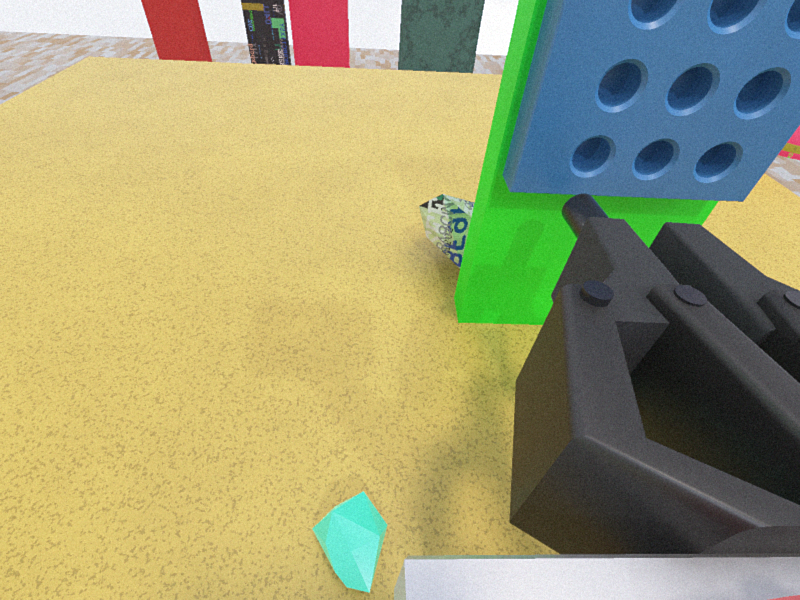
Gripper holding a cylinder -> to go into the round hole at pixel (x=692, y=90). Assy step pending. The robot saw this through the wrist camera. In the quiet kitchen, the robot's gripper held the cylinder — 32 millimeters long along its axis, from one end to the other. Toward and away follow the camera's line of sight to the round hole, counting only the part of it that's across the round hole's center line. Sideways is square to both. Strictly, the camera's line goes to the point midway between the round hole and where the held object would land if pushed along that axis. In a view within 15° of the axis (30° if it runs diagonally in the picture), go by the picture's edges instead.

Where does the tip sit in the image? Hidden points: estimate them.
(576, 206)

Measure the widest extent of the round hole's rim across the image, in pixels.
54

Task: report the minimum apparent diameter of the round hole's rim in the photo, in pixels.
33

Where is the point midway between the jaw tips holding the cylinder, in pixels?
(620, 263)

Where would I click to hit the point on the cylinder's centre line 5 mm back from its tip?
(583, 216)

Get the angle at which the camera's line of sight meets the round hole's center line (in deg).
37.4

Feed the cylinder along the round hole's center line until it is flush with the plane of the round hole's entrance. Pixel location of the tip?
(569, 194)

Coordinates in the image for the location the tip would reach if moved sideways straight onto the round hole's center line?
(707, 99)

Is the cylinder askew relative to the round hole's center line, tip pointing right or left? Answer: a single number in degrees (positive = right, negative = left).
-1.6

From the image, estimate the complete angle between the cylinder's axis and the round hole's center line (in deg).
3.5
